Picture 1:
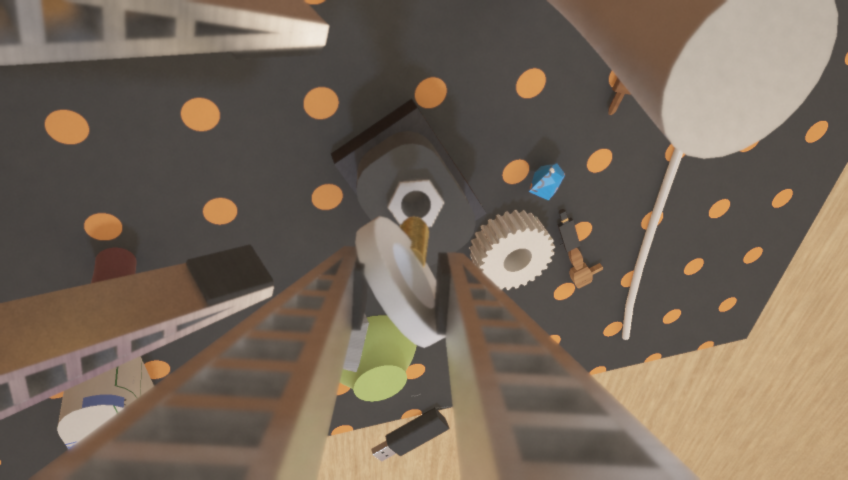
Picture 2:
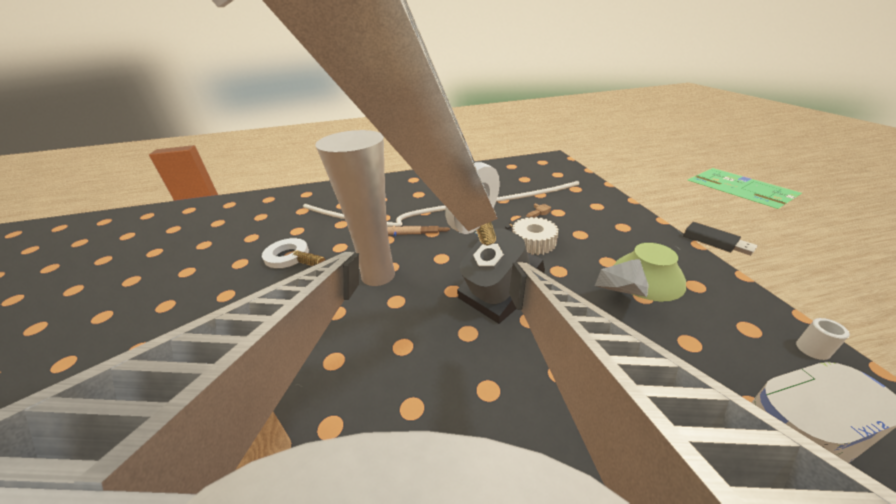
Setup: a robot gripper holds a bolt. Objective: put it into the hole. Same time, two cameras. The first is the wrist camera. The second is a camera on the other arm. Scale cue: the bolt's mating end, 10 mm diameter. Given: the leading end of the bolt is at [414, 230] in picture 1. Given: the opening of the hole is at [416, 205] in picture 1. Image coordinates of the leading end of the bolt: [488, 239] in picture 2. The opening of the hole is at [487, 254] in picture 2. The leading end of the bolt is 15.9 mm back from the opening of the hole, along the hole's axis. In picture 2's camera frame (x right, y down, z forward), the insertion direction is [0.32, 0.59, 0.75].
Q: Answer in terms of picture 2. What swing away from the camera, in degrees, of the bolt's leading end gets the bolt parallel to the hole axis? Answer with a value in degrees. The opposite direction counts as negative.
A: -8

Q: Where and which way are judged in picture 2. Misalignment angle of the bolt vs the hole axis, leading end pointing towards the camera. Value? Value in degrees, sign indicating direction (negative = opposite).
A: -8

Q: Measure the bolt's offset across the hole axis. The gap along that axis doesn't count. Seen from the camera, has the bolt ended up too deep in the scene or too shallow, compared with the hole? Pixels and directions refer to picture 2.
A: Too shallow

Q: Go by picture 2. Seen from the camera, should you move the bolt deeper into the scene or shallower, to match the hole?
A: Deeper
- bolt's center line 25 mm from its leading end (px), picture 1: [409, 258]
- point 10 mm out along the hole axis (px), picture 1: [418, 214]
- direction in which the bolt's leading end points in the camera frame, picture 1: [0.05, -0.35, 0.94]
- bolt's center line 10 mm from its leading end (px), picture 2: [485, 230]
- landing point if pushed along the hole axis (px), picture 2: [494, 254]
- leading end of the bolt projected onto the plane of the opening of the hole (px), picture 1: [410, 214]

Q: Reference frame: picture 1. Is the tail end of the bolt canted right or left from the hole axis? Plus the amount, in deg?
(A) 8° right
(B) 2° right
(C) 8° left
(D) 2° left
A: C

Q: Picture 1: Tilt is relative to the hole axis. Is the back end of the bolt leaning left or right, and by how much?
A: Left, 8°

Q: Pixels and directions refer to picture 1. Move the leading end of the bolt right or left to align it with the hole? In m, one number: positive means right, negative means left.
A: 0.0026

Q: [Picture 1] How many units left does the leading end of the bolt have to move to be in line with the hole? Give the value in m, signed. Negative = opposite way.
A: -0.0026
